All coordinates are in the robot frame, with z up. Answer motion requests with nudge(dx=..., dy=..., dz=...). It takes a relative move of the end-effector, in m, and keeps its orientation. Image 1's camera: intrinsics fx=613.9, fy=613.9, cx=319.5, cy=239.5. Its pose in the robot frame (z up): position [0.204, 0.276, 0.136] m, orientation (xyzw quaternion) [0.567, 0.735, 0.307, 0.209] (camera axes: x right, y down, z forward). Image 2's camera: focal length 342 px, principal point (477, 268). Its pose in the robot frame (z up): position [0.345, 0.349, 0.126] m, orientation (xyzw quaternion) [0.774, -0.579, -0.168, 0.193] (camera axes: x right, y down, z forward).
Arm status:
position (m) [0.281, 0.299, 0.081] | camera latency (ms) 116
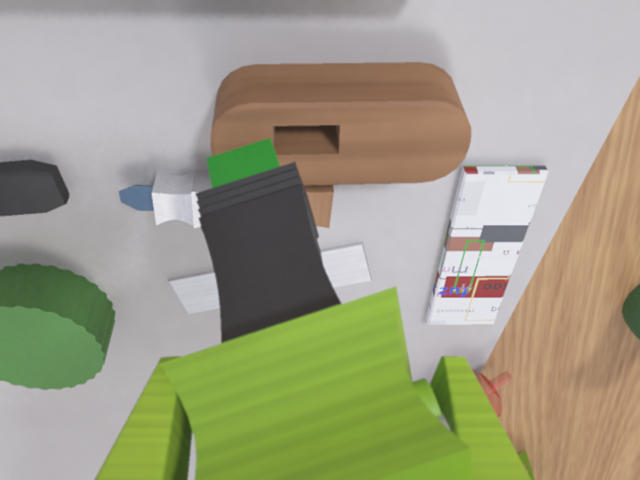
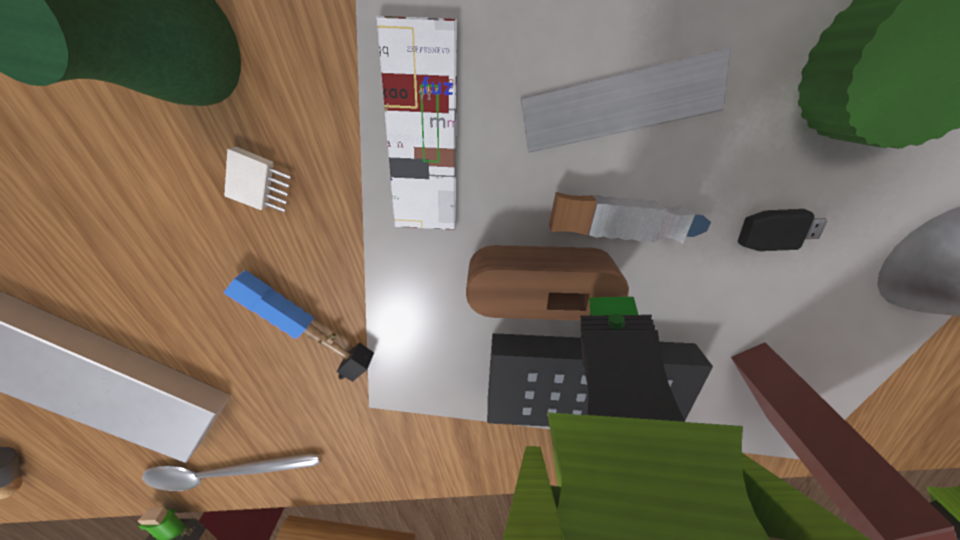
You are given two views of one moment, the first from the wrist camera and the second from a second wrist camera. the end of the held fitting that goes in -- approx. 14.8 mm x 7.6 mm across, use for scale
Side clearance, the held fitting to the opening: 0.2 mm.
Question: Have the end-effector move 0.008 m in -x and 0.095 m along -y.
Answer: nudge(dx=-0.008, dy=-0.095, dz=0.000)
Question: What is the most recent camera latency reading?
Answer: 116 ms
